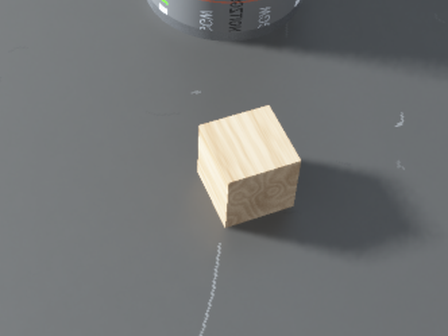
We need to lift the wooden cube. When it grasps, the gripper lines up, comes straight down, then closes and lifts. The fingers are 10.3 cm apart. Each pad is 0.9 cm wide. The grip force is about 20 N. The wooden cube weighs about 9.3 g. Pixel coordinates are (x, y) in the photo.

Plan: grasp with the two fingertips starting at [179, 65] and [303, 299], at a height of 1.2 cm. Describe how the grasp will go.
It's held firmly, and lifts cleanly.
